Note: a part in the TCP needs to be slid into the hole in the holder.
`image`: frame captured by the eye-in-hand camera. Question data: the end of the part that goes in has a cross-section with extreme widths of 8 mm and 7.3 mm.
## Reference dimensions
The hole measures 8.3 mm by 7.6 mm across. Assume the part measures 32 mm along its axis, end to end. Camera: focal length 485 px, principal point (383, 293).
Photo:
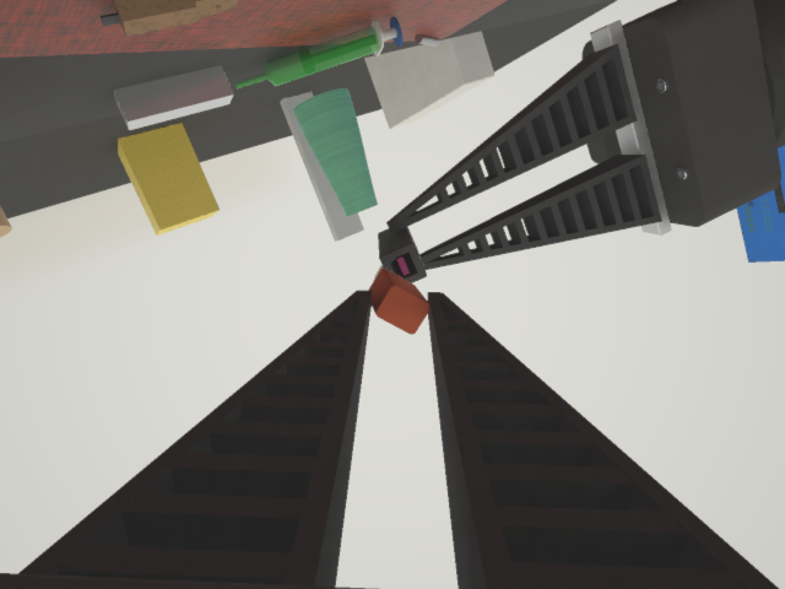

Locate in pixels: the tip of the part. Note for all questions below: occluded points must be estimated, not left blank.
(385, 280)

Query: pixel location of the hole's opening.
(403, 266)

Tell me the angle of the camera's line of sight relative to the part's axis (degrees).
17°

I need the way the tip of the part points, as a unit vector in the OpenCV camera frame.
[-0.14, -0.27, 0.95]

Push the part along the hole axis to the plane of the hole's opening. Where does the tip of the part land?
(384, 272)

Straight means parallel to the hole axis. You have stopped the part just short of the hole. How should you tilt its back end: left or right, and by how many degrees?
Left, 7°

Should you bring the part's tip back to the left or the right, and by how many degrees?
The right, 7°

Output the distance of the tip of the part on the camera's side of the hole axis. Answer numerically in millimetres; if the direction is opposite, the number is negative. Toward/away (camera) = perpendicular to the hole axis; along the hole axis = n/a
-0.9

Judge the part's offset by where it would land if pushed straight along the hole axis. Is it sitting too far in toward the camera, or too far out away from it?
Too far out away from it

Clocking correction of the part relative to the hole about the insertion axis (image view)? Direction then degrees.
CW 35 deg

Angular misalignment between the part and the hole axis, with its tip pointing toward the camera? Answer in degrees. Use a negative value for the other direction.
-2

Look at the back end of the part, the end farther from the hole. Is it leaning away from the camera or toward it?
Toward it

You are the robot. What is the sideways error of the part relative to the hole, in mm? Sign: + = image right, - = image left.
-6.7 mm

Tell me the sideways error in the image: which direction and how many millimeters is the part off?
Left, 6.7 mm

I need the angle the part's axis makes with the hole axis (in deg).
8°
